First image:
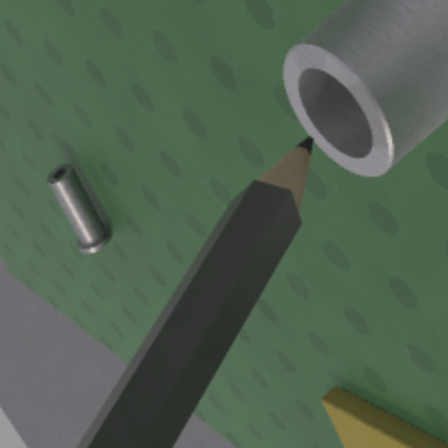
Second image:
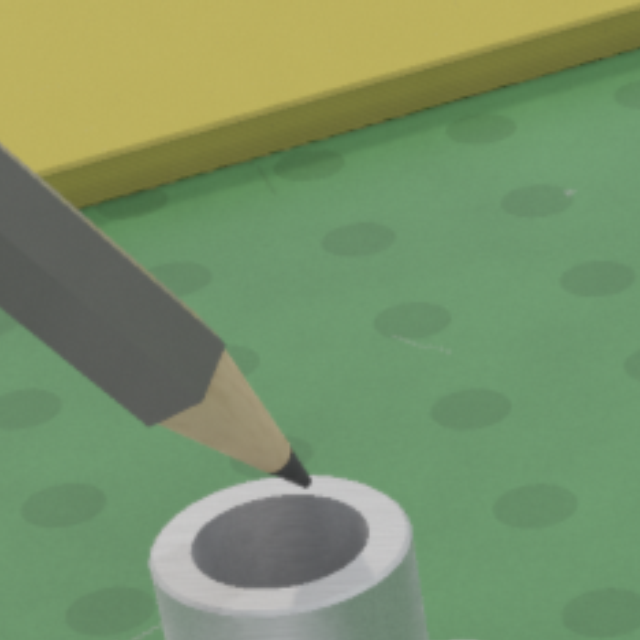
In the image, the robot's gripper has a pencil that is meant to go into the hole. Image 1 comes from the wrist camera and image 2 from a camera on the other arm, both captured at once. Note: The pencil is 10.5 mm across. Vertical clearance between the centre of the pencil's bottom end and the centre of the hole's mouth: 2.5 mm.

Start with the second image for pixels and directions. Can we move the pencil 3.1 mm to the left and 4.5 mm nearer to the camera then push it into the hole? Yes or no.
No. Swing the pencil's back end 29.5° to the right and 19.4° further from the camera, pivoting on its leading end. Then make that move, and slide it straight in.
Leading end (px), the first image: (310, 139)
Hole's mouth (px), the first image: (334, 114)
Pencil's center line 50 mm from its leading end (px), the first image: (178, 357)
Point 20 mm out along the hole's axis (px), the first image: (225, 208)
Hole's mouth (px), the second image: (280, 540)
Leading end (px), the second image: (307, 483)
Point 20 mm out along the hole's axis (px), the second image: (240, 326)
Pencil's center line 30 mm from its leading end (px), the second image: (77, 290)
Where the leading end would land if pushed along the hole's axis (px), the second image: (311, 508)
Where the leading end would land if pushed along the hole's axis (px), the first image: (323, 127)
